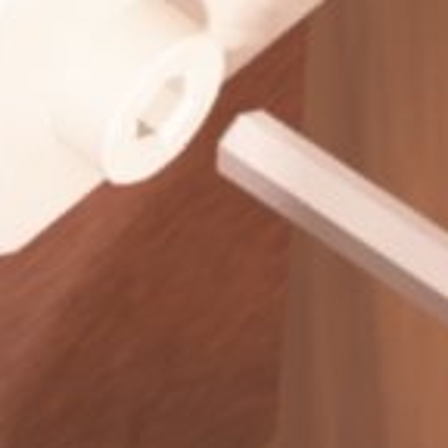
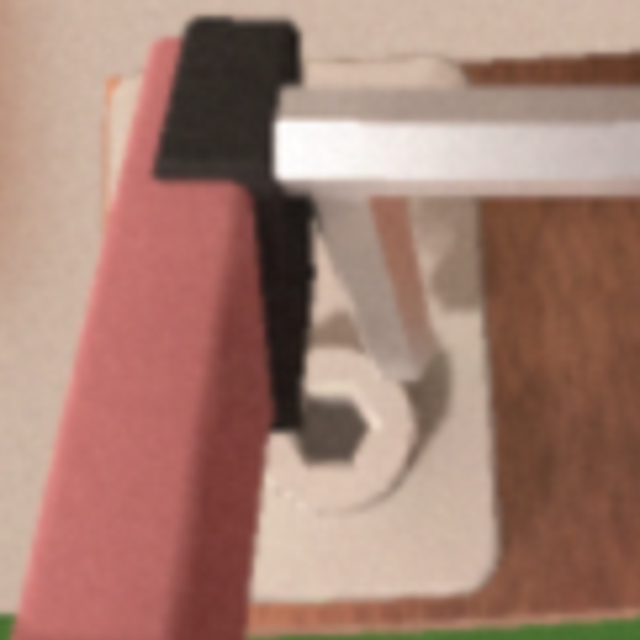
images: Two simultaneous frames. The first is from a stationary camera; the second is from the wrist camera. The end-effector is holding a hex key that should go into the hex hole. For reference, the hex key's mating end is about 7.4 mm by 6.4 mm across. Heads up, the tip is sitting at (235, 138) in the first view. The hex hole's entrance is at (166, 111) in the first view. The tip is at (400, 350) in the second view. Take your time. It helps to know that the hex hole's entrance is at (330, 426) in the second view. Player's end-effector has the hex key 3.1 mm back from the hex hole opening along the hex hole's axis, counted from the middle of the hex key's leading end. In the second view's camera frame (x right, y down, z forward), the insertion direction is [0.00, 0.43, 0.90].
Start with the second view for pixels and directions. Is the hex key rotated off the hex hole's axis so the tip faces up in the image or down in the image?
Down
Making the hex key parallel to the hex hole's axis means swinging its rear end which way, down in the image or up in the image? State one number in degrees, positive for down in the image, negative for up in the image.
+2
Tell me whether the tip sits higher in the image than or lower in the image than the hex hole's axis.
Higher
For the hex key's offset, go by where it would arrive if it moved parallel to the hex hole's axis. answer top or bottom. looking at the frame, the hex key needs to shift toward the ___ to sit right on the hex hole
bottom
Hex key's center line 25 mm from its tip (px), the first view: (435, 270)
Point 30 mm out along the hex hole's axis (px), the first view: (402, 283)
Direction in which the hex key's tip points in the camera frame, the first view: [-0.74, -0.48, 0.47]
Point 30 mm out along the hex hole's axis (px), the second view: (302, 377)
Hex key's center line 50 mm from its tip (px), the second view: (359, 211)
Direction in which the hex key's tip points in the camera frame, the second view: [0.02, 0.46, 0.89]
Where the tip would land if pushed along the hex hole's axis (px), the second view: (401, 355)
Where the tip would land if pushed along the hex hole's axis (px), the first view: (212, 121)
